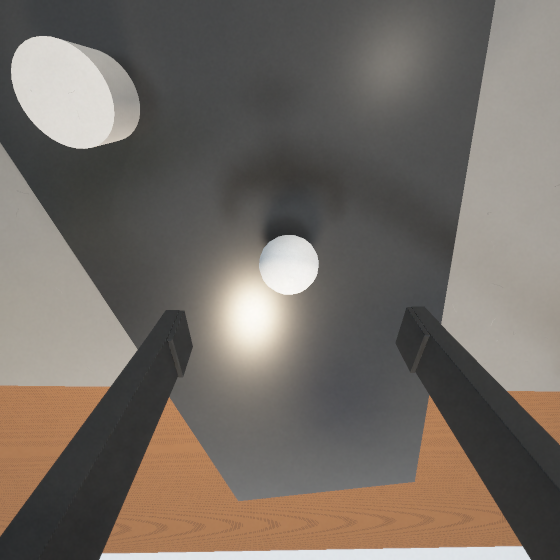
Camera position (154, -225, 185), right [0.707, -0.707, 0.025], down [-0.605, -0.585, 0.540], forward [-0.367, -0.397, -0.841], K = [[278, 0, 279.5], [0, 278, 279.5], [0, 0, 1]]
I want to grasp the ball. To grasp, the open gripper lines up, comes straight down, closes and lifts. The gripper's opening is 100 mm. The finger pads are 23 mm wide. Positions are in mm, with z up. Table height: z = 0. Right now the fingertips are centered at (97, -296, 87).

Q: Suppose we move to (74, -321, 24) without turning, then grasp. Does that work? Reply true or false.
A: false

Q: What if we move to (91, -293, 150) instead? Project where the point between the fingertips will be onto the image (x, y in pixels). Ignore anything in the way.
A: (288, 486)

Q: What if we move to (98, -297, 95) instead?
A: (300, 339)

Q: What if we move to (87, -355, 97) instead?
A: (358, 408)

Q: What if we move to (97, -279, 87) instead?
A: (269, 307)
